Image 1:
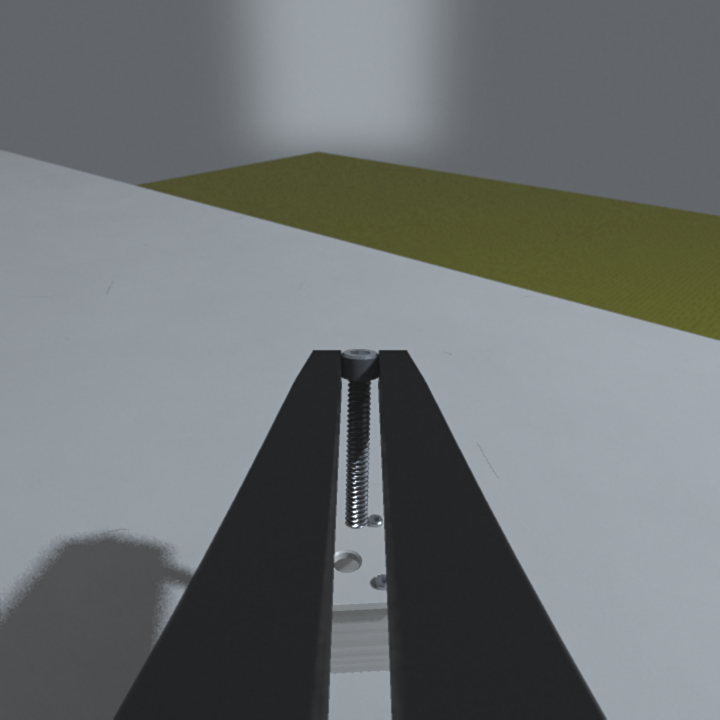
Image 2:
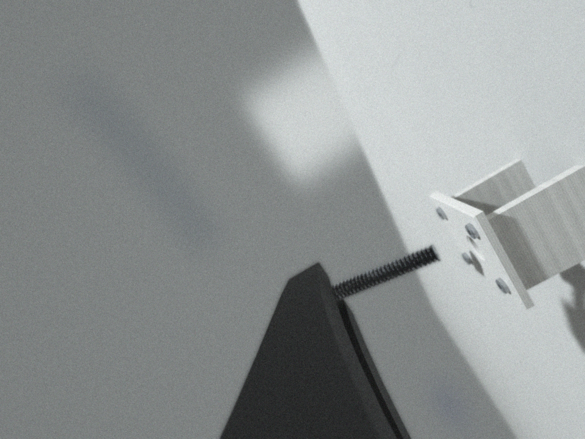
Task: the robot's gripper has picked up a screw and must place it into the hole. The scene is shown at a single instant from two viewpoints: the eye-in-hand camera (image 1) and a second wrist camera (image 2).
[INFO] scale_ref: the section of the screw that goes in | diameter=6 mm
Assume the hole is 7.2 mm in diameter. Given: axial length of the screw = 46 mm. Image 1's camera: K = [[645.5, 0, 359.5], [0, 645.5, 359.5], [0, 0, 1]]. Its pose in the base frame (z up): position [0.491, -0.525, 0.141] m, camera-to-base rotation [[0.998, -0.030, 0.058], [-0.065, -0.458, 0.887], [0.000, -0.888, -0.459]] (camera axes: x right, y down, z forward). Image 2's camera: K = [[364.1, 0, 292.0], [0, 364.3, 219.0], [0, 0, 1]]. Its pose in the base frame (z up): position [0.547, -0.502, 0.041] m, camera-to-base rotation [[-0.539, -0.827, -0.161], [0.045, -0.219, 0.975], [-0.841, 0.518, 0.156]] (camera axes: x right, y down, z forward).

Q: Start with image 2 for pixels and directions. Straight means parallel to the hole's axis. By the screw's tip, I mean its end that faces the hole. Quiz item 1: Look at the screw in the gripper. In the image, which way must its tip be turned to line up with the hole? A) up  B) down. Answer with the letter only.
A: A
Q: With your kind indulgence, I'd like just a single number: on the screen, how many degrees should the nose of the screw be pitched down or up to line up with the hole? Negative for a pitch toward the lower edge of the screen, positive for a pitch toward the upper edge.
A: +7.8°
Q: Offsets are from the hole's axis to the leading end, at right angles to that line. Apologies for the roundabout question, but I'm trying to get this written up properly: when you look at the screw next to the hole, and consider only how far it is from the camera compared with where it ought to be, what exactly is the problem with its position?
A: It's too far from the camera
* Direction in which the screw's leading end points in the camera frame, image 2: [0.83, -0.42, -0.37]
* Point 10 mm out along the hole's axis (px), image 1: [345, 531]
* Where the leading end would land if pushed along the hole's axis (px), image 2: [465, 236]
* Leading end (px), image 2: [437, 252]
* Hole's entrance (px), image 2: [475, 248]
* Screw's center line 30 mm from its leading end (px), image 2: [348, 287]
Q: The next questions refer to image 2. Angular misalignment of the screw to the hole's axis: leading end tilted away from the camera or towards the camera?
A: Towards
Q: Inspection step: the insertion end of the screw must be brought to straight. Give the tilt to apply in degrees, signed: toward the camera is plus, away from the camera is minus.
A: -11.4°
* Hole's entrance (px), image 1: [346, 561]
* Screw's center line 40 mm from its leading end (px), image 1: [359, 374]
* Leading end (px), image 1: [356, 524]
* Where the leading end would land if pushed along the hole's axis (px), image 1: [356, 550]
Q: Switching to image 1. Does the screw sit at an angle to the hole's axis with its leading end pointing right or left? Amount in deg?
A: Left, 1.5°
